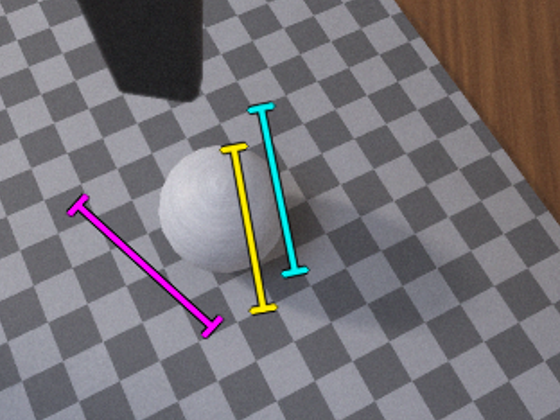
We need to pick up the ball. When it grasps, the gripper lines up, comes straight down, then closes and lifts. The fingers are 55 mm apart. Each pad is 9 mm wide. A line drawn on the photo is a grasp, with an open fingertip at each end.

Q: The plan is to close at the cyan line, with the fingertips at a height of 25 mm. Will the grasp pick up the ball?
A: No.
